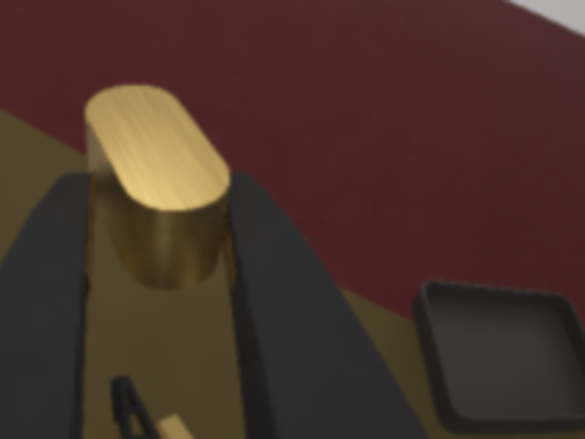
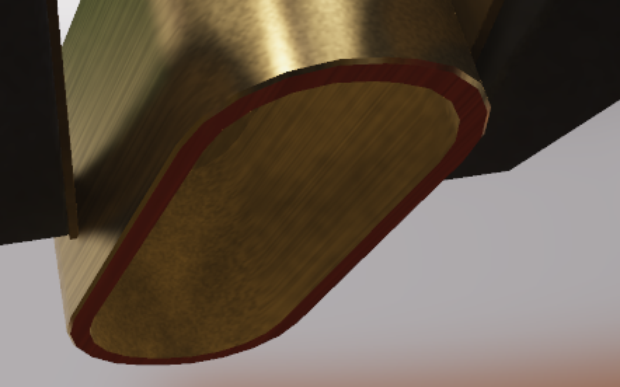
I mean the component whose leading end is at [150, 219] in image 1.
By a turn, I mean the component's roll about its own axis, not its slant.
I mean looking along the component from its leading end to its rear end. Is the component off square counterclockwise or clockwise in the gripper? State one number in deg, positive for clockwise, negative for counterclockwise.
19.1

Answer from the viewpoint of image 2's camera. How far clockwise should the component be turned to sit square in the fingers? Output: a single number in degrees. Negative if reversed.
-19.1

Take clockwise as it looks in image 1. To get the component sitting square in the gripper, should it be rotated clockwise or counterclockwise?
Clockwise

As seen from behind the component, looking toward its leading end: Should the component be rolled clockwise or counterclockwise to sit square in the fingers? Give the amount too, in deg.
Clockwise, 19.1 deg
